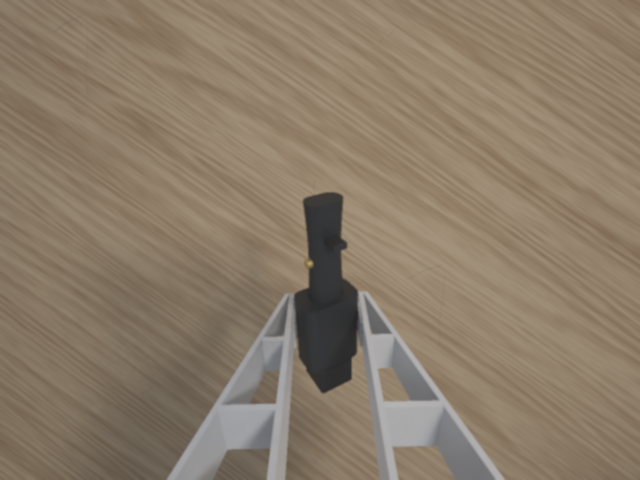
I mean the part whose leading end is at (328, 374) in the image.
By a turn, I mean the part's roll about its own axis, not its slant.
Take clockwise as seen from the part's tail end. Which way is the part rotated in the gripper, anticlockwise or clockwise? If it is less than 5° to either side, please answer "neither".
anticlockwise

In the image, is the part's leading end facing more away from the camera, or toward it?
away
